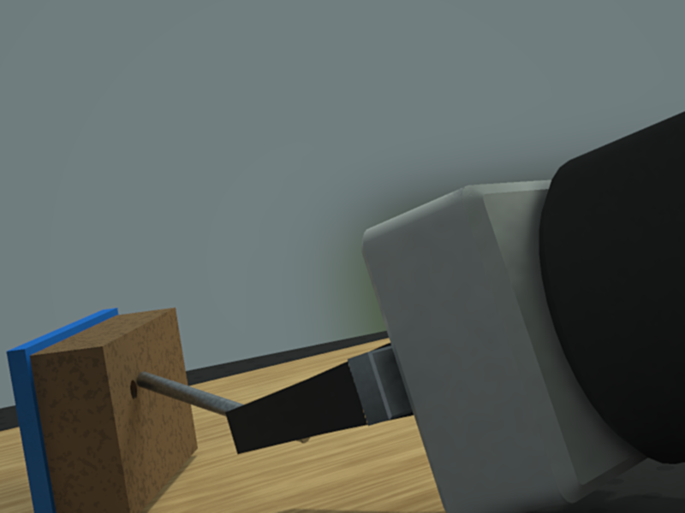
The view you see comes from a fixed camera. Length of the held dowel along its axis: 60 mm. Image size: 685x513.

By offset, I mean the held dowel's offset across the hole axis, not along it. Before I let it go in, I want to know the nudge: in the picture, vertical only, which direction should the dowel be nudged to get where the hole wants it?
Down

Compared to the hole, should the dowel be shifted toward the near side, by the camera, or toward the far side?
Toward the near side, 4.4 mm.

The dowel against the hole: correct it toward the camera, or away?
toward the camera

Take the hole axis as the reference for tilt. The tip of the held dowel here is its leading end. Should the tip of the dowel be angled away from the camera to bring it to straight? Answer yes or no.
no

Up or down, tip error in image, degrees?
Up 18°

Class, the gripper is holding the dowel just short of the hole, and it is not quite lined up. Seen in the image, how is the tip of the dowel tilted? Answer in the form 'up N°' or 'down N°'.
up 18°

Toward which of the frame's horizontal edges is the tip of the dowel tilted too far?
Toward the top edge
